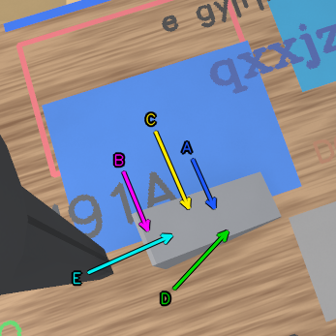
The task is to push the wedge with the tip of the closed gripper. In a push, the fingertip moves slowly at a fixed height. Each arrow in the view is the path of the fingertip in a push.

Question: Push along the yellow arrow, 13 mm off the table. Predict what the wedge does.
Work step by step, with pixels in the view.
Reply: The push goes from (155, 132) to (188, 207).
In the view, it goes mostly down.
The center of mass is at (196, 224).
The push's line passes through the center of mass.
Pushing down, through the center of mass, slides it with almost no turn.
Answer: It slides along with almost no turn.
